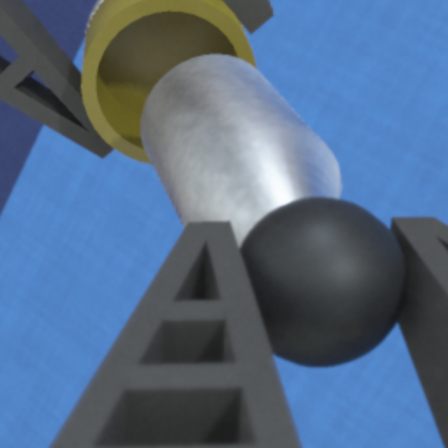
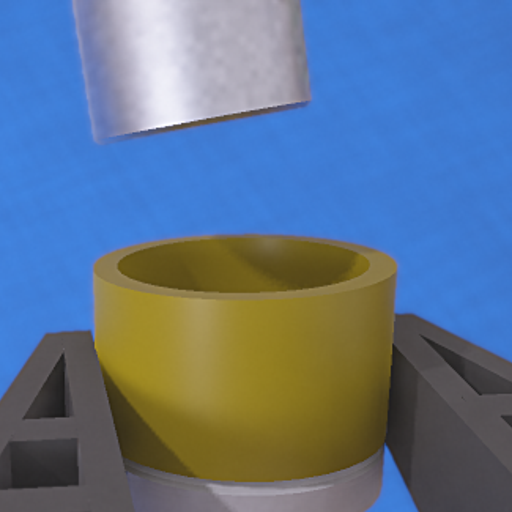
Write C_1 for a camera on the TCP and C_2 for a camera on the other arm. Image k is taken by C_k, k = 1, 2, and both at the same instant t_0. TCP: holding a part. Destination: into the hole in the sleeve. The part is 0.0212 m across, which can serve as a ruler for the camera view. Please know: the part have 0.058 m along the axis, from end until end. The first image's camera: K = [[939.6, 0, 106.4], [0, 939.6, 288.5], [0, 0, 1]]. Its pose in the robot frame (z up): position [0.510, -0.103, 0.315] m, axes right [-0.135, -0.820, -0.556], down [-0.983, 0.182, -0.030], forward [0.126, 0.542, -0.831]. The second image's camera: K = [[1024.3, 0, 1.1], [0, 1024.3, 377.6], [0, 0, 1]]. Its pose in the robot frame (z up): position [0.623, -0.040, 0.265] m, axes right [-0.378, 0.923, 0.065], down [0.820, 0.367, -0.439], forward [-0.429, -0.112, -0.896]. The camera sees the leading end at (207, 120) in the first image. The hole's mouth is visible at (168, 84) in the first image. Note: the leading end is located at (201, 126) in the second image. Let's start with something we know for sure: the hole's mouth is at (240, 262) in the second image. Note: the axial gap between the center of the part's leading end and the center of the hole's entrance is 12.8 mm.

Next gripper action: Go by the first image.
Swing the part's tail end 10 deg left and 3 deg towards the camera, pivoting on its leading end. Move the part 4.9 mm left and 2.4 mm towards the camera. Then slide it straight in.
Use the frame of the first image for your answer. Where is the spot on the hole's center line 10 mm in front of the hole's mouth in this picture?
(172, 106)
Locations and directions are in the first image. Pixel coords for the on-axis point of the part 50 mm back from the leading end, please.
(324, 291)
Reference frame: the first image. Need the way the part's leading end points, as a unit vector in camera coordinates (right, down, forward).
[-0.17, -0.52, 0.84]
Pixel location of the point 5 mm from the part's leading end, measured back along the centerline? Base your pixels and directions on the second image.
(193, 74)
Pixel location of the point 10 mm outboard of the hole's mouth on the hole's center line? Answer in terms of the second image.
(242, 159)
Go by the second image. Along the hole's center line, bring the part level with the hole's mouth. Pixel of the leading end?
(200, 254)
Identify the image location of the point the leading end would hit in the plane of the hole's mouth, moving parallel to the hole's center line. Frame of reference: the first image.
(200, 92)
